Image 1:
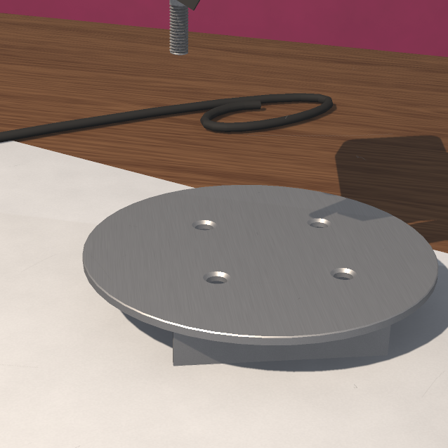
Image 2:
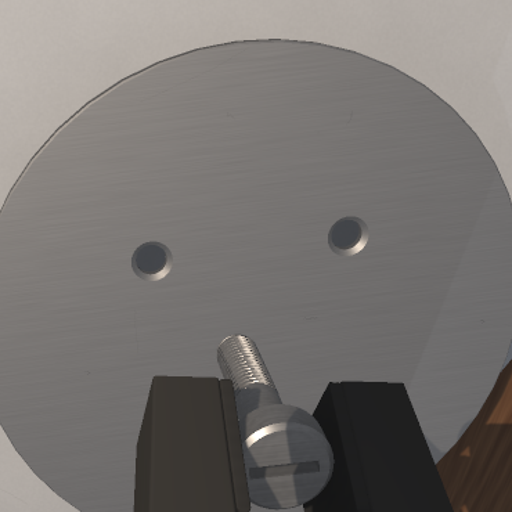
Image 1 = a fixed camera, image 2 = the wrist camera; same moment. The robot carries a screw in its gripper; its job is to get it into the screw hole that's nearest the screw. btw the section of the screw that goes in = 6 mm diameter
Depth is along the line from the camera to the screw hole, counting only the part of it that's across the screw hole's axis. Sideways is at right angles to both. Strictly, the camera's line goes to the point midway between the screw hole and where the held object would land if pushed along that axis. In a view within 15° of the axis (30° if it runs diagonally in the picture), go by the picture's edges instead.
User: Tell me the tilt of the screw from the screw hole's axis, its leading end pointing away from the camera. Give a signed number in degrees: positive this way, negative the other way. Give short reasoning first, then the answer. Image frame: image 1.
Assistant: Leading end at [178, 52]
10 mm back along its center line: [179, 21]
If it were straight, that would be at [179, 20]
The difference has a component of 0.3 px nearer to the camera
At about 0.73 px/mm, that's 0.3 / 0.73 = 0.4 mm
Its back end leans asin(0.4 / 10) = 2° that way, so its leading end points further from the camera
Final answer: 2
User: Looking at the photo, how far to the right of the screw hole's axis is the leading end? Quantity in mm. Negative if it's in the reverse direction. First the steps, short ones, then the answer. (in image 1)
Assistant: Leading end at [178, 52], screw hole at [216, 277]
Gap along the axis ≈ 78.2 mm
Pushed straight in, it lands at [177, 274]
Its miss has a component of 39.0 px to the left
Scale that way ≈ 2.9 px/mm
Offset = 39.0 / 2.9 = 13.4 mm
Final answer: -13.4
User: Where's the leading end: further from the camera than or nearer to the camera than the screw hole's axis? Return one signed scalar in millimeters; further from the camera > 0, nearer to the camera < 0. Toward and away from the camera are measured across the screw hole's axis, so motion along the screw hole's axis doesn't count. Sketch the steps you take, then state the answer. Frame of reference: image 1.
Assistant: Image 1: leading end at [178, 52], screw hole at [216, 277]
Image 2: leading end at [236, 352], screw hole at [152, 261]
Let g be the gap along the axis, d the offset away from image 1's camera, and s the offset to the right in image 1
s ≈ -13.5 mm
In image 1 it looks 70.8 mm out along the axis: 0.89 g + 0.45 d + 0.01 s = 70.8
In image 2 it looks 6.7 mm across the axis (right is positive): 0.94 d - 0.34 s = 6.7
Solving: g = 78.6 mm, d = 2.2 mm
Final answer: 2.2
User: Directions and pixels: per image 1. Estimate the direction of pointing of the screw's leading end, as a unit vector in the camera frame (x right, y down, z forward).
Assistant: [-0.08, 0.88, 0.47]
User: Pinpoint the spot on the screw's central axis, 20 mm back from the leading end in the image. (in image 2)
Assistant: [264, 421]
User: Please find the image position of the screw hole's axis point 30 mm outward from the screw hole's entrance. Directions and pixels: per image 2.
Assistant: [170, 311]
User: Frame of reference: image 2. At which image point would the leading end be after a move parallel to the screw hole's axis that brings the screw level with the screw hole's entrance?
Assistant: [162, 203]
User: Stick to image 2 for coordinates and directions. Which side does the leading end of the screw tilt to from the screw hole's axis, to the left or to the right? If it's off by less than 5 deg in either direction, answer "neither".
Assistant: neither
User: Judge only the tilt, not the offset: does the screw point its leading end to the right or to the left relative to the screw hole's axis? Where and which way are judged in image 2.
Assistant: Right
